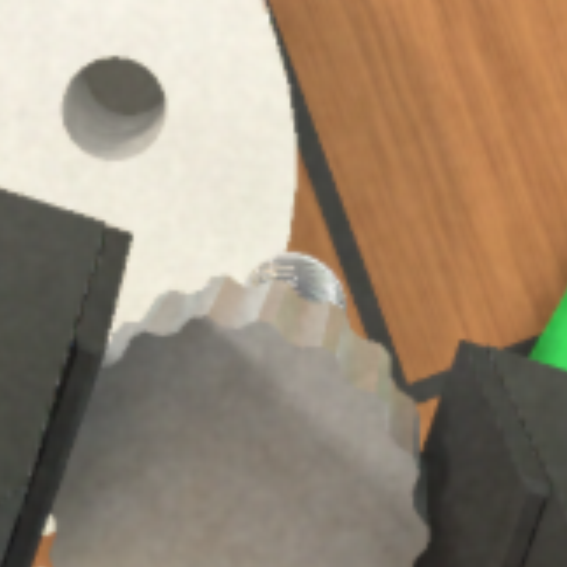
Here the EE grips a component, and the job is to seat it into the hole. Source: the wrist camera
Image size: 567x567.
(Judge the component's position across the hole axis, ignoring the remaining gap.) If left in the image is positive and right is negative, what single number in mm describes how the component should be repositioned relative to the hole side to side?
+19 mm
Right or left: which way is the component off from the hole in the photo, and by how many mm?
Right, 19 mm
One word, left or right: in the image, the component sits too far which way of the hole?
right
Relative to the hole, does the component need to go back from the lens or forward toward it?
Forward toward the lens, 14 mm.
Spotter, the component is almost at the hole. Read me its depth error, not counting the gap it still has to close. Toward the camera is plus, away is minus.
-14 mm
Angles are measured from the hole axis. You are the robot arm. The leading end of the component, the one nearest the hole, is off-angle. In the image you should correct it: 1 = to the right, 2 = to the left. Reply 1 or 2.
2
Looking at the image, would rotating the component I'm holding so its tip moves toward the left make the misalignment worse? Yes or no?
No
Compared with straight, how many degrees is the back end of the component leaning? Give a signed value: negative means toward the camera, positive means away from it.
-2°
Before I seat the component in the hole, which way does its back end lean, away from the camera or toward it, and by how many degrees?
Toward the camera, by 2 degrees.
